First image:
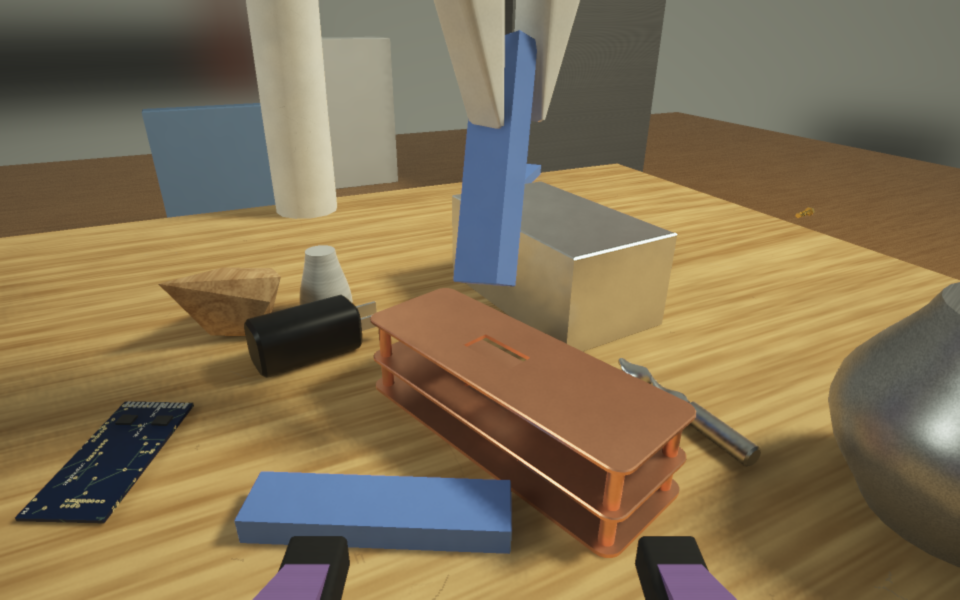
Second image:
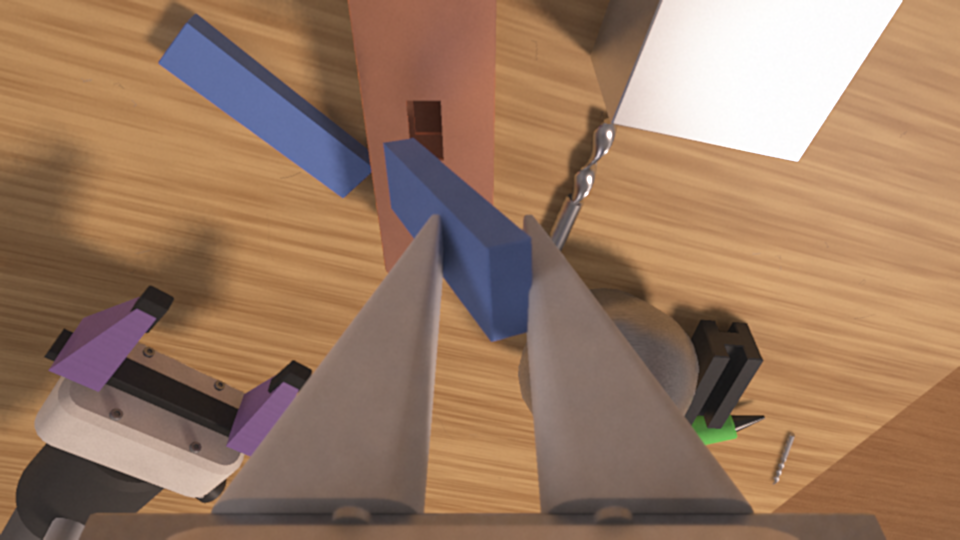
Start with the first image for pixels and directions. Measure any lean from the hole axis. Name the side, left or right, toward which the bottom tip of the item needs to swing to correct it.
right
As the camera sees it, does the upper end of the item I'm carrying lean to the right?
Yes
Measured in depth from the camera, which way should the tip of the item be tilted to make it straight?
Away from the camera
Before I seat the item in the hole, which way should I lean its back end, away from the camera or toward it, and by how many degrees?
Toward the camera, by 26 degrees.
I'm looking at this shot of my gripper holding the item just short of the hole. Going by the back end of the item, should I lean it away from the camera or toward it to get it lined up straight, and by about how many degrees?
Toward the camera, 26°
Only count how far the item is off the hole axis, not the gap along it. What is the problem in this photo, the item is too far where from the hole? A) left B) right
A
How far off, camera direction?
2.4 mm too close to the camera.
